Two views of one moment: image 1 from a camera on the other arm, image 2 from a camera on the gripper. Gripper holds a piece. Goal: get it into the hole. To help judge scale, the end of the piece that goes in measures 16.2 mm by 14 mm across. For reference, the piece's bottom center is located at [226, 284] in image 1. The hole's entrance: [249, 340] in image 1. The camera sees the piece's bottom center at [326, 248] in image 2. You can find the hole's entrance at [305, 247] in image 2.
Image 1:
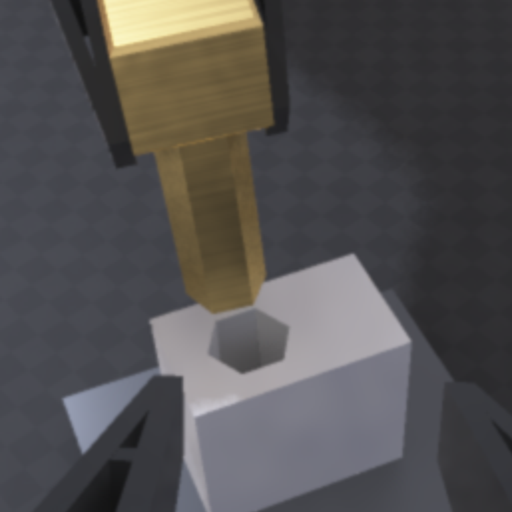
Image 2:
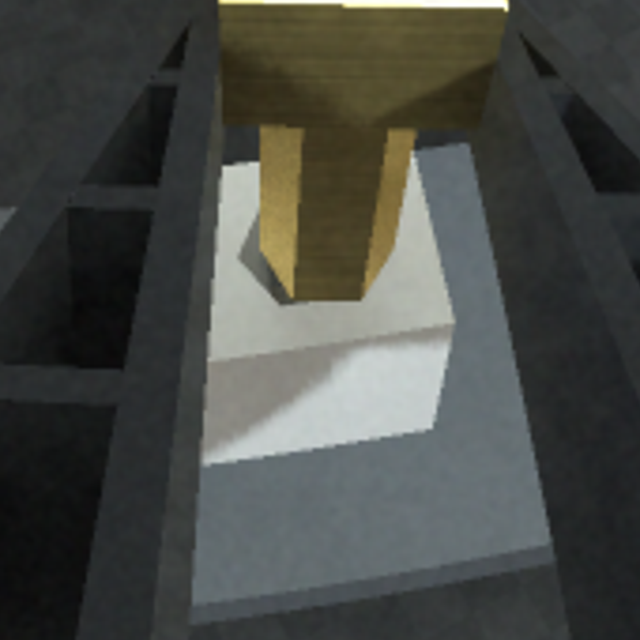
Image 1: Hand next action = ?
Tilt the piece's tail end 3 degrees to the right, pivoting on its bottom. Twist it 10 degrees anticlockwise, as seen from its tail end. Move the piece 3.3 mm to the right and 5.5 mm toward the viewer. Then slide it straight in.
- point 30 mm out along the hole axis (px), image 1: [238, 230]
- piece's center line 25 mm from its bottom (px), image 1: [208, 188]
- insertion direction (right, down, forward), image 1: [0.04, 0.62, 0.78]
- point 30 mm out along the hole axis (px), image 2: [302, 123]
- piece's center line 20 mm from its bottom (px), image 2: [335, 163]
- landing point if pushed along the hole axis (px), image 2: [326, 287]
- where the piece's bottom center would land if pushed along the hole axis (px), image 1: [230, 322]
